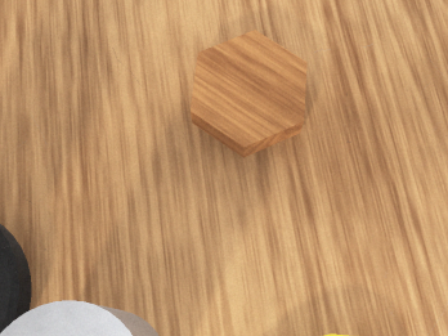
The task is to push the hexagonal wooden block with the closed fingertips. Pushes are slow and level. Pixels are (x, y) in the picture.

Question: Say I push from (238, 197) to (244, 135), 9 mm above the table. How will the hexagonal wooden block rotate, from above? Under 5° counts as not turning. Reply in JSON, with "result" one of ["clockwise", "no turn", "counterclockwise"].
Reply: {"result": "no turn"}
